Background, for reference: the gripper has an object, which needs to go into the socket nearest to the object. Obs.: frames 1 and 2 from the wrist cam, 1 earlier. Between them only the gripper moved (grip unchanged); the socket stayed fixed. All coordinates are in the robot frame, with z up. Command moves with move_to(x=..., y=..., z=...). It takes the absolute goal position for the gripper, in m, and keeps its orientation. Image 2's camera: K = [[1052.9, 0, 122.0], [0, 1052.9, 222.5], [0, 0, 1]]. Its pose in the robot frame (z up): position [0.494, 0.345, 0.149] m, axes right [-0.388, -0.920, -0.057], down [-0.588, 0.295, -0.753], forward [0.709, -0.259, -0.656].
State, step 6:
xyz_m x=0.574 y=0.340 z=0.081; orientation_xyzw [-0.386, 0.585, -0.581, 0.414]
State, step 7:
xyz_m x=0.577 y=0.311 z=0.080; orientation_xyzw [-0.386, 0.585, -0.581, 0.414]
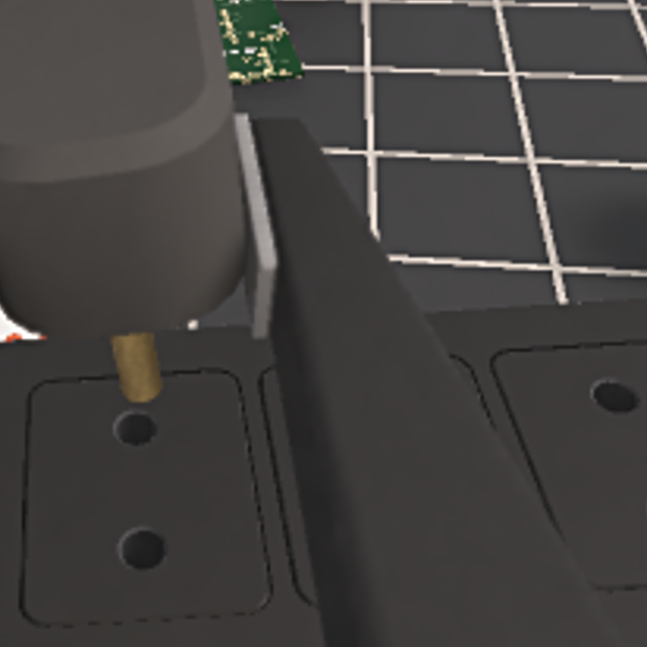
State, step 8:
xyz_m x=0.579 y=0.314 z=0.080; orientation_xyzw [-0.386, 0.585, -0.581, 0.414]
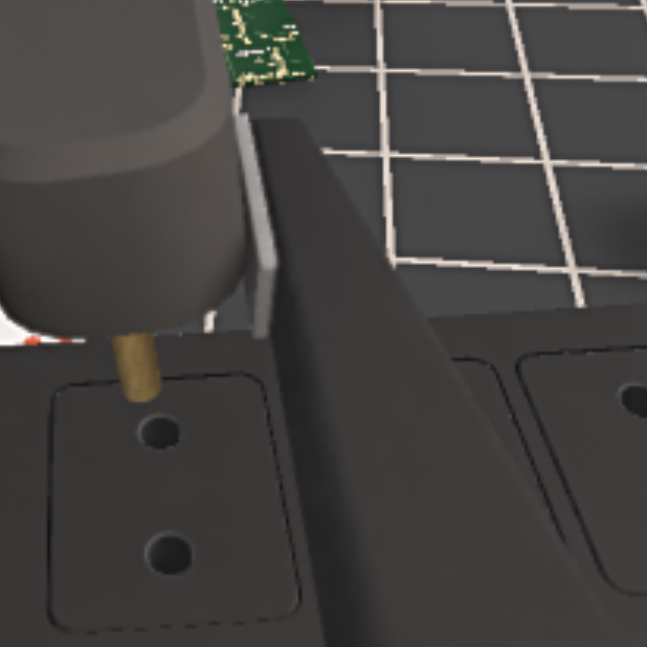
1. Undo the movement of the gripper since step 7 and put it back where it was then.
move_to(x=0.577, y=0.311, z=0.080)

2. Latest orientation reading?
[-0.386, 0.585, -0.581, 0.414]
